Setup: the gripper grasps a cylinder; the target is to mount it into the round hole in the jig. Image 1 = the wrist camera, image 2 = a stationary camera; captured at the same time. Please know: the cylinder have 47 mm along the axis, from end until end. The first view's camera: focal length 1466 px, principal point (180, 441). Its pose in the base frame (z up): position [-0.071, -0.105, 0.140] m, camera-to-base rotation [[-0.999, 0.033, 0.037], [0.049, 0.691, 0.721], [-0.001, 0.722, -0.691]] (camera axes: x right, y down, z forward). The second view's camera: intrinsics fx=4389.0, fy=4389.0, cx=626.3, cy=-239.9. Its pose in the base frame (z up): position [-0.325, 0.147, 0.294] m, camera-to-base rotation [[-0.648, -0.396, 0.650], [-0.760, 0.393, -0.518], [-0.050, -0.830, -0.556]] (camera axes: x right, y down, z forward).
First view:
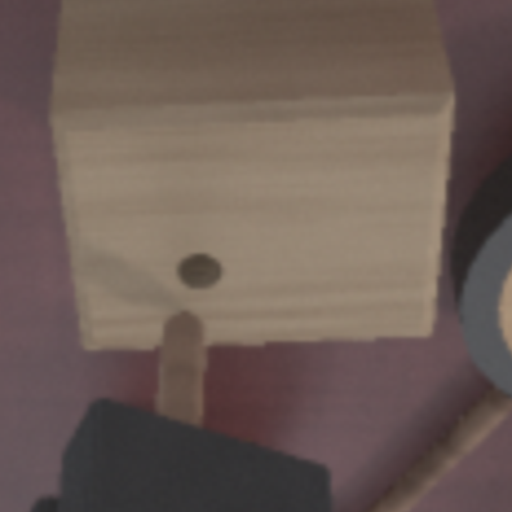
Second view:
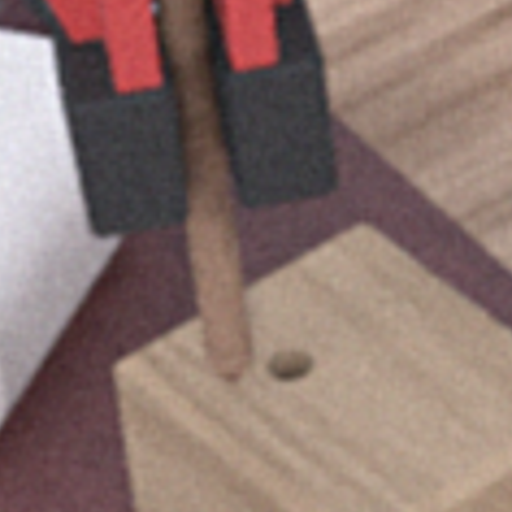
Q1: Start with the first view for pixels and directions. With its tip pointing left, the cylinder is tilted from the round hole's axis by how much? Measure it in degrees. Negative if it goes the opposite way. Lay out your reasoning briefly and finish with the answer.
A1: Tip at (185, 313)
10 mm back along its center line: (181, 381)
If it were straight, that would be at (185, 382)
The difference has a component of 4.3 px left
At about 10.57 px/mm, that's 4.3 / 10.57 = 0.4 mm
Its tail end leans asin(0.4 / 10) = 2° that way, so its tip points right
Final answer: -2
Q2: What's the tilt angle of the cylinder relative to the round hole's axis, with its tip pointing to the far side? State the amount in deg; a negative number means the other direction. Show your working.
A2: If it were straight, the cylinder would be seen about 41° from end-on
It's seen about 41° from end-on
Its tail end leans 41 - 41 = 0°
Final answer: 0
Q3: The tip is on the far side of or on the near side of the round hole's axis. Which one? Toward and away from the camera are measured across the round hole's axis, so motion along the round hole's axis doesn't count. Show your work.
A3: The first view: tip at (185, 313), round hole at (199, 271)
The second view: tip at (233, 380), round hole at (290, 364)
Let g be the gap along the axis, d the offset away from the first view's camera, and s the offset to the right in the first view
s ≈ -1.4 mm
In the first view it looks 4.1 mm out along the axis: 0.64 g + 0.77 d + 0.01 s = 4.1
In the second view it looks -0.8 mm out along the axis: 0.75 g - 0.33 d - 0.57 s = -0.8
Solving: g = 0.2 mm, d = 5.2 mm
Final answer: Far side
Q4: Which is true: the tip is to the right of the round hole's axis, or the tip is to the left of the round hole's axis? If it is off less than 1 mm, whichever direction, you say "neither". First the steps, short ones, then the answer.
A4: Tip at (185, 313), round hole at (199, 271)
Gap along the axis ≈ 0.2 mm
Pushed straight in, it lands at (185, 312)
Its miss has a component of 14.5 px left
Scale that way ≈ 10.19 px/mm
Offset = 14.5 / 10.19 = 1.4 mm
Final answer: Left
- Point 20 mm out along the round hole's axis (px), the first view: (201, 417)
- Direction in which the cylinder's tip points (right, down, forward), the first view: [0.04, -0.72, 0.70]
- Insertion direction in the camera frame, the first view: [0.00, -0.72, 0.69]
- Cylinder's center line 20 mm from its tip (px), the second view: (207, 204)
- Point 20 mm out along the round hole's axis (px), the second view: (269, 193)
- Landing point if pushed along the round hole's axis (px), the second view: (234, 382)
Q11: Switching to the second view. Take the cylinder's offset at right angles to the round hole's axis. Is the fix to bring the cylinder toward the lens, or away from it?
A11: Away from the lens, 1.3 mm.
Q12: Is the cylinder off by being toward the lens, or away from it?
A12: Toward the lens, 1.3 mm.
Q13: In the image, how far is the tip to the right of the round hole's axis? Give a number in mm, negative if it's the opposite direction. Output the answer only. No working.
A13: -5.2
